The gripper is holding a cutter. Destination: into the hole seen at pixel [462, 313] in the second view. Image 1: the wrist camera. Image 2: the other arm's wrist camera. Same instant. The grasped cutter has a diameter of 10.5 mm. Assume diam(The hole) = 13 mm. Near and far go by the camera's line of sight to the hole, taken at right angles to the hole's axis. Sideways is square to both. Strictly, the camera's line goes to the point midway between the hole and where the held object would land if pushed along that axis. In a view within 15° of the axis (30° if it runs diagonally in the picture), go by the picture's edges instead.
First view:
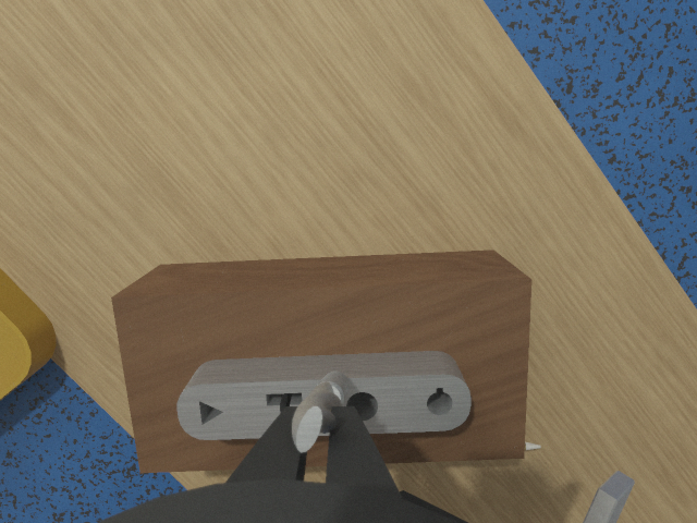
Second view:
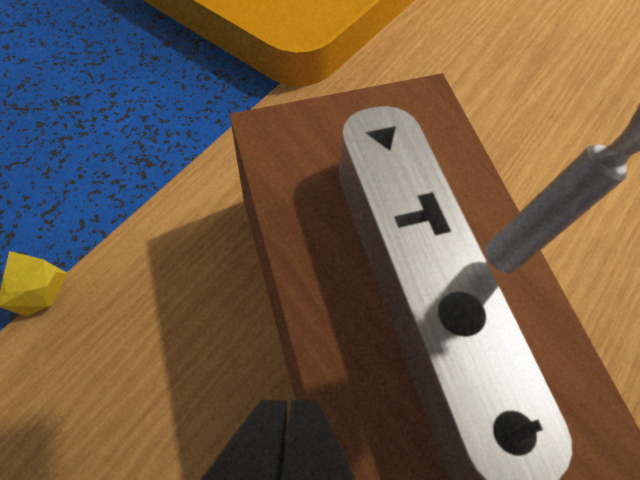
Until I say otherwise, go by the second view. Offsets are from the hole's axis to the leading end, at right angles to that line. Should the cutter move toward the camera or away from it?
toward
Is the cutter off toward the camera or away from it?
away
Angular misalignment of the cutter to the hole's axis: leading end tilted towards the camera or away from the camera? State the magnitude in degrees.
towards, 18°
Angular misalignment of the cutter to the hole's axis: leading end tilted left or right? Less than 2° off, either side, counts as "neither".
left
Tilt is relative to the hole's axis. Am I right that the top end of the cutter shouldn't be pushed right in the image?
Yes
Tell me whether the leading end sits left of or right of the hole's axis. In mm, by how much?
0 mm
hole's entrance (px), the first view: [362, 406]
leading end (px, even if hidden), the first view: [335, 384]
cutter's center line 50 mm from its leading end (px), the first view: [324, 403]
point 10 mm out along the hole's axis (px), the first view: [362, 419]
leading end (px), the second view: [499, 258]
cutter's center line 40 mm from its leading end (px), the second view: [611, 158]
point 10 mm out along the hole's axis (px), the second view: [472, 298]
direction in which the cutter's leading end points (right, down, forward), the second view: [-0.37, 0.57, 0.73]
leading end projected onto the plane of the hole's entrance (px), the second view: [492, 269]
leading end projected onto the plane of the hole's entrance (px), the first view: [336, 377]
